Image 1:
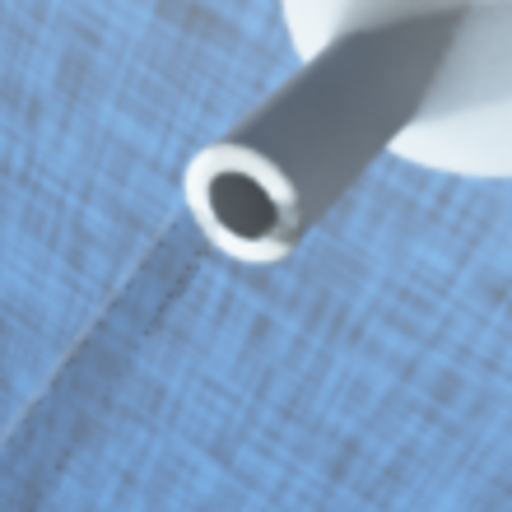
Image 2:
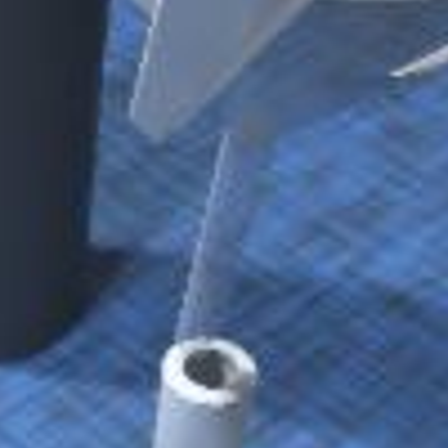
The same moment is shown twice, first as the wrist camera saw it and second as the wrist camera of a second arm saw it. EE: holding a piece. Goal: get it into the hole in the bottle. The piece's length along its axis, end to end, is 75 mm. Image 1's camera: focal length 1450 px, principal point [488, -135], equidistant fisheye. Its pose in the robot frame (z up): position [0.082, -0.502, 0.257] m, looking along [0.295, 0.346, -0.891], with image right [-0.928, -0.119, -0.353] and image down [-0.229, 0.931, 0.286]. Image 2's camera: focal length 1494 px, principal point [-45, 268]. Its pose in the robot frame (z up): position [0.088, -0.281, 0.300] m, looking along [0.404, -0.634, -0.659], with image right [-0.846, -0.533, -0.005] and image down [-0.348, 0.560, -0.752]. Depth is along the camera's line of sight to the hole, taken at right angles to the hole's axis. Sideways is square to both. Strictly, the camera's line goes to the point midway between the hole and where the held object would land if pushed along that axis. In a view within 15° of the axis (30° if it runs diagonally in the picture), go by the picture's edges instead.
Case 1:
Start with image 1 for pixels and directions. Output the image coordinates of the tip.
[195, 227]
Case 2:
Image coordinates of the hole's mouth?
[241, 206]
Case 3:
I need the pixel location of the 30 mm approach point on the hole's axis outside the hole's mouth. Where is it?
[62, 378]
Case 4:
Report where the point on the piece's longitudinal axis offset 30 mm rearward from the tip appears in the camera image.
[45, 438]
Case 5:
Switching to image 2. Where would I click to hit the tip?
[193, 342]
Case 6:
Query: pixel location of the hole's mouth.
[210, 368]
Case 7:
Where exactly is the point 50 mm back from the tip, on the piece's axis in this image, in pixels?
[273, 59]
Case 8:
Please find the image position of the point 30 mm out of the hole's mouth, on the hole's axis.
[236, 197]
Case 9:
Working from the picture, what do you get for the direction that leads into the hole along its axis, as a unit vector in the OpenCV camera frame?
[0.01, 0.75, 0.66]
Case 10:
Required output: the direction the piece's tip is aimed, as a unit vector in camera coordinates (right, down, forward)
[-0.06, 0.66, 0.75]
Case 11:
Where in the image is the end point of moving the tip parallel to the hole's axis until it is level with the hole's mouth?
[190, 365]
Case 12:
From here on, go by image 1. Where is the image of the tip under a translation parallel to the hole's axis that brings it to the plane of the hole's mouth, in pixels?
[218, 205]
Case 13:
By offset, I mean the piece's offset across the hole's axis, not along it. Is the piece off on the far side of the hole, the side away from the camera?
Yes
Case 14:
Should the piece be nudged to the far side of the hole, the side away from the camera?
No
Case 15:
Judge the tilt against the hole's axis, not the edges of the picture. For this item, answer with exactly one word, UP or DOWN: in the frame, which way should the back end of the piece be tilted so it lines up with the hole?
UP
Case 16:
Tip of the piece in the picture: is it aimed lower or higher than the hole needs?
higher
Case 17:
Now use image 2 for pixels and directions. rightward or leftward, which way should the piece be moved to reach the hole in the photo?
rightward
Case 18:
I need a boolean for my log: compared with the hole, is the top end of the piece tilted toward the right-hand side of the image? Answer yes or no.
yes
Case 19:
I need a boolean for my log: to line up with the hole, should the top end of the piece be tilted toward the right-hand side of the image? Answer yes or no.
no
